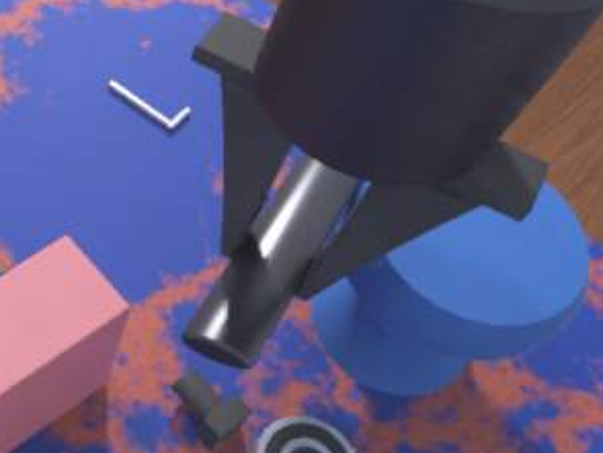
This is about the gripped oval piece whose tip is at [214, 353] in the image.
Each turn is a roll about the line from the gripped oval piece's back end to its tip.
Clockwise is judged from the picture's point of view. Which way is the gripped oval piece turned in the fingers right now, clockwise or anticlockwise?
anticlockwise

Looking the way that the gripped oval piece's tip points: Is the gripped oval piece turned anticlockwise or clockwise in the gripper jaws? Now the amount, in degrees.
clockwise, 13.9 degrees

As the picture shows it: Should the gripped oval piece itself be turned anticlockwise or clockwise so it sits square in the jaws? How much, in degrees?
clockwise, 13.9 degrees

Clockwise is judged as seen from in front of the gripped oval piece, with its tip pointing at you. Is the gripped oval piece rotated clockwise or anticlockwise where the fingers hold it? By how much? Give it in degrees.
anticlockwise, 13.9 degrees
